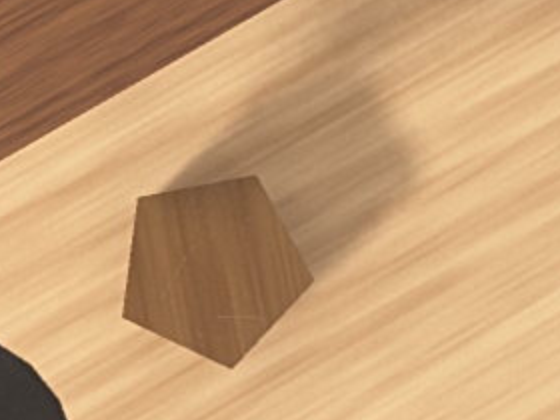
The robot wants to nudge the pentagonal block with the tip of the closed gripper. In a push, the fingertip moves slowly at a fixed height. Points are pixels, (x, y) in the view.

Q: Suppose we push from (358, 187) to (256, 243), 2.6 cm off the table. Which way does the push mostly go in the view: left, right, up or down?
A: left

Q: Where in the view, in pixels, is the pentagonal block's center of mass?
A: (213, 266)

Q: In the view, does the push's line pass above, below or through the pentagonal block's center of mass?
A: Through it

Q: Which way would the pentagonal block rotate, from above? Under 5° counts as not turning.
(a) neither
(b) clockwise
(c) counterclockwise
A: a
